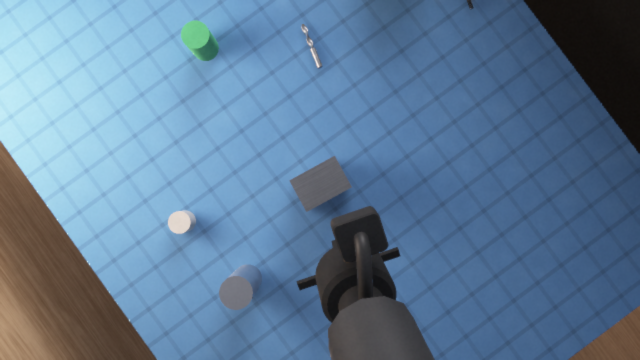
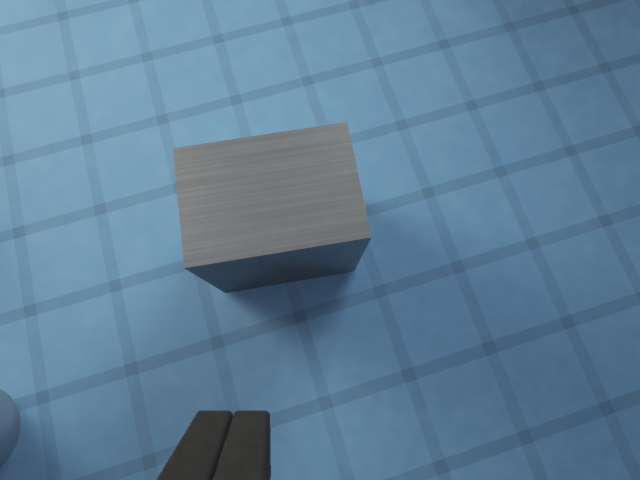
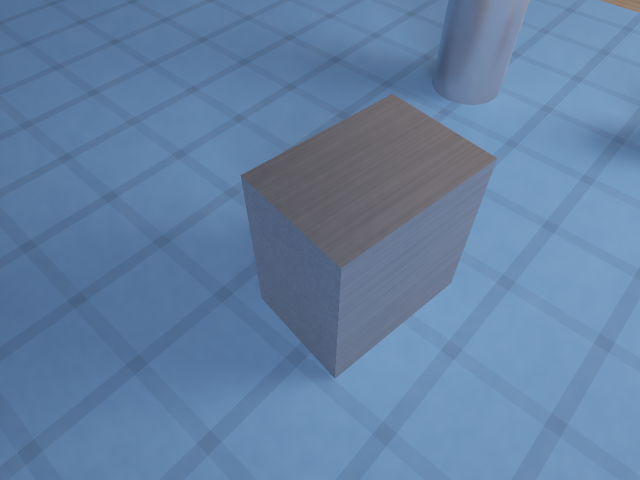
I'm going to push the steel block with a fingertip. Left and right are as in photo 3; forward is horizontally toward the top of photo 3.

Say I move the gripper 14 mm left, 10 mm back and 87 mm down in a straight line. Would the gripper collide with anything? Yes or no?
No
